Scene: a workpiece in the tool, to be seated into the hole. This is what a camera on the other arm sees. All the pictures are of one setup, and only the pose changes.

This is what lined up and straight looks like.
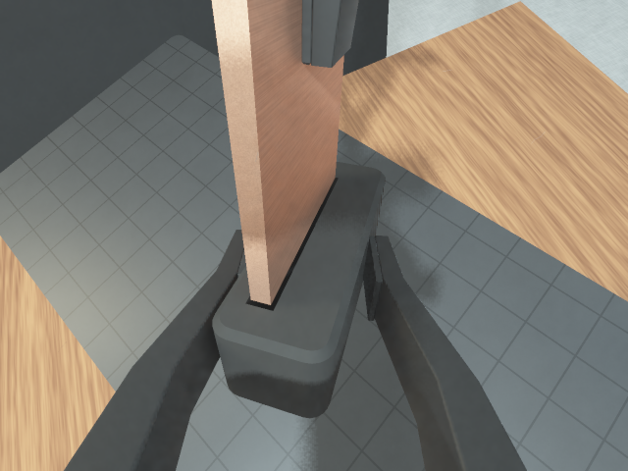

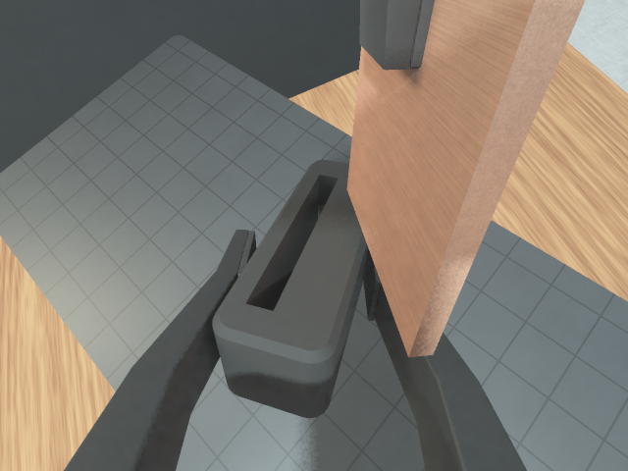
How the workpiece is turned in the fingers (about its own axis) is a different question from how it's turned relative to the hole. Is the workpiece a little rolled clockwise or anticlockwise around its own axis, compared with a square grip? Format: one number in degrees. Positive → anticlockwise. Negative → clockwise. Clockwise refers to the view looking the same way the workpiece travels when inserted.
0
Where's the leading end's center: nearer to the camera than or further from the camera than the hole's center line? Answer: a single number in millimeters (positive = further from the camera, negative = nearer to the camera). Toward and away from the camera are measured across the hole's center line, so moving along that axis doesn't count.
-13.1
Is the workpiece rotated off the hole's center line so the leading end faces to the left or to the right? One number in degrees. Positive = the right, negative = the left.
0
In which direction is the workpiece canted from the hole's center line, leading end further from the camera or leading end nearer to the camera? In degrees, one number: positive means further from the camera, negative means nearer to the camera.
0
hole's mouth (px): (301, 227)
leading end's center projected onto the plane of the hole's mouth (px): (377, 263)
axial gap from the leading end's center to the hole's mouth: 4.3 mm

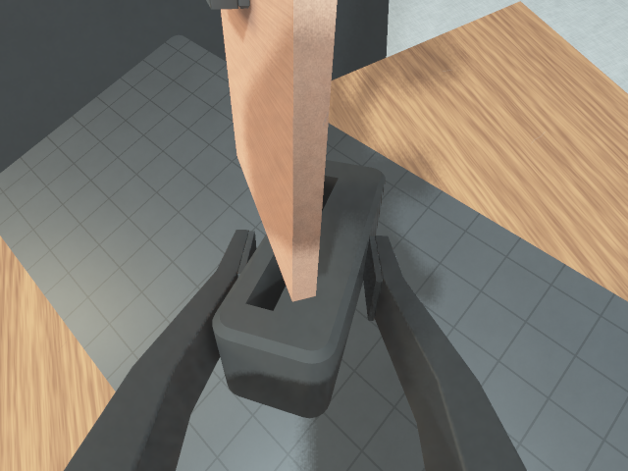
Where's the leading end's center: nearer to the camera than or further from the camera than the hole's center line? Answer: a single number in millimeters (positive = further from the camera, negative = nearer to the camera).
-6.8
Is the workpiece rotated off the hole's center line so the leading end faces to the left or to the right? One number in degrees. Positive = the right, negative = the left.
-1
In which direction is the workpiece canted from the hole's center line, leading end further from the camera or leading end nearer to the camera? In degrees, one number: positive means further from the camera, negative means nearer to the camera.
+2
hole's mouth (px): (301, 227)
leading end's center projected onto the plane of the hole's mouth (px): (270, 242)
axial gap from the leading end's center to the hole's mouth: 11.7 mm

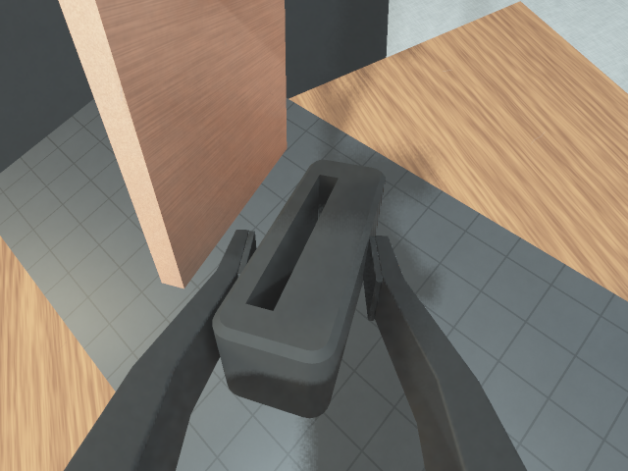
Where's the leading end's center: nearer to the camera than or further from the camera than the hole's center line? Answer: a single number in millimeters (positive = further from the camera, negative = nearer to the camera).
-4.5
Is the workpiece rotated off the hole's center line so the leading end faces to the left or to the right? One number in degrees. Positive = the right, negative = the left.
0
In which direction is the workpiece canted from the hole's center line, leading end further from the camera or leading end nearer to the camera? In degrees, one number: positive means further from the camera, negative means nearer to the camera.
+2
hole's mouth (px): (301, 227)
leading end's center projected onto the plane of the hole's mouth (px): (243, 240)
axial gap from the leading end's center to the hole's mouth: 14.5 mm

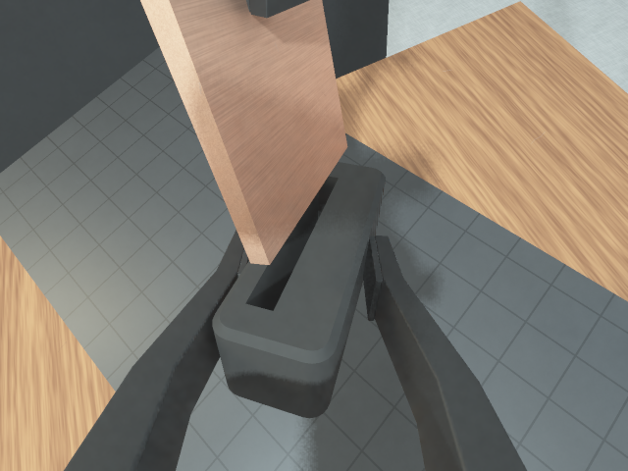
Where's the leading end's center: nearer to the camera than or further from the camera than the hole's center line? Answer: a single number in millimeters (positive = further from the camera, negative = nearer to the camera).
+2.4
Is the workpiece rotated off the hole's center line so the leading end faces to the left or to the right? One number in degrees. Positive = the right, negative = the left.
+14
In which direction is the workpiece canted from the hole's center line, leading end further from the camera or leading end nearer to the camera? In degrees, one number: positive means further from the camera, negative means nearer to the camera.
-5
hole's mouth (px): (301, 227)
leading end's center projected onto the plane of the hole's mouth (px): (308, 223)
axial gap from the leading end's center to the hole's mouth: 11.2 mm

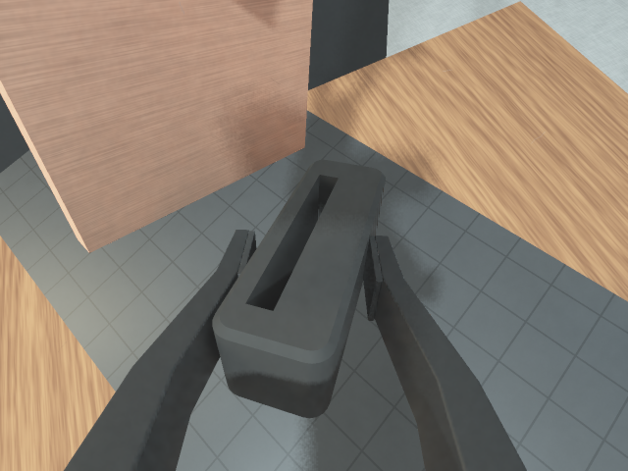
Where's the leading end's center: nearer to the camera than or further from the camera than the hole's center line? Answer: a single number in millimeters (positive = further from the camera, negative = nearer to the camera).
-5.3
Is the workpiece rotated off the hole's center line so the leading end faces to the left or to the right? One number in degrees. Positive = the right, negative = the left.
-2
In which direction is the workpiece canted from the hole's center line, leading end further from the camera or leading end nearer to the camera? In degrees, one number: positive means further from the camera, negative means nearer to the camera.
+4
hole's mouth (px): (301, 227)
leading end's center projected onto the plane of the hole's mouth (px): (222, 245)
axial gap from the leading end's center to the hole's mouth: 20.6 mm
